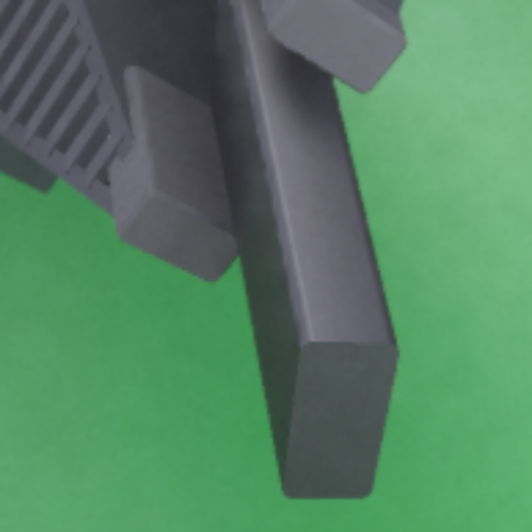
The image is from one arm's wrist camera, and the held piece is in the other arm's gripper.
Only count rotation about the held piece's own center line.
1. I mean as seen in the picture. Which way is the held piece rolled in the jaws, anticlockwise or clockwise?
Anticlockwise
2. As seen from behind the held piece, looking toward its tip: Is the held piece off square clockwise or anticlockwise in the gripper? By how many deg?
29 degrees clockwise
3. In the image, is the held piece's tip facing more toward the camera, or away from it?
Toward
